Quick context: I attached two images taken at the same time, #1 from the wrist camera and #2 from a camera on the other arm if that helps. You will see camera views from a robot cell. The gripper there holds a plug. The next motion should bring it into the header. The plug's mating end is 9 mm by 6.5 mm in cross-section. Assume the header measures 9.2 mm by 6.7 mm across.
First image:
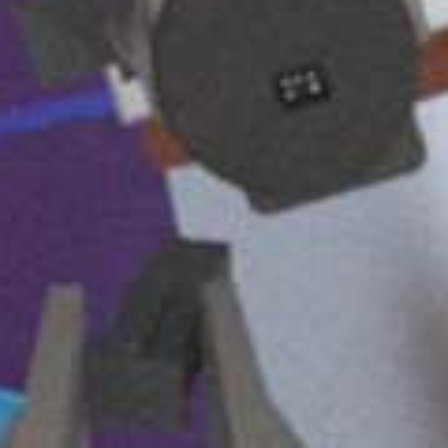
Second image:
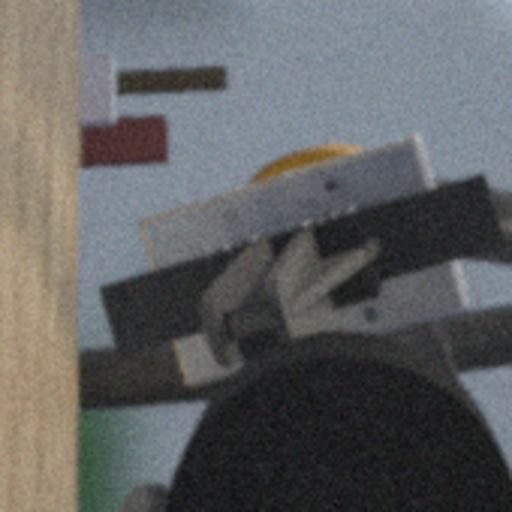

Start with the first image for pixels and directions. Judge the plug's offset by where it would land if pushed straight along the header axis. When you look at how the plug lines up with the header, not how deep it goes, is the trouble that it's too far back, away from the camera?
Yes

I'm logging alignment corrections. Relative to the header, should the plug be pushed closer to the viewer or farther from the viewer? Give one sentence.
It should be pushed closer to the viewer.

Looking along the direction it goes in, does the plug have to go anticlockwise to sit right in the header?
Yes

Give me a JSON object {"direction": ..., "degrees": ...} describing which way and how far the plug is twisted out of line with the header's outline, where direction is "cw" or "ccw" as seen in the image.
{"direction": "cw", "degrees": 16}

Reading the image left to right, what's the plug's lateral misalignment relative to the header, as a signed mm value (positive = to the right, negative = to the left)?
-16.5 mm

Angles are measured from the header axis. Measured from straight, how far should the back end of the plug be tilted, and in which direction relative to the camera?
2°, toward the camera

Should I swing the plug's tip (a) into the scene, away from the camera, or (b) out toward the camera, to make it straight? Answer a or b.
a

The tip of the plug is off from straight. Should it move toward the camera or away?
away

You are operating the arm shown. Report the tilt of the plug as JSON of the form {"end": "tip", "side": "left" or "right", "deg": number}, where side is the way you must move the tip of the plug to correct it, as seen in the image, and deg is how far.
{"end": "tip", "side": "left", "deg": 11}

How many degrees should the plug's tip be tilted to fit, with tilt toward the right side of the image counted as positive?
-11°

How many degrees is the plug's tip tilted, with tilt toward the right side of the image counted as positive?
11°
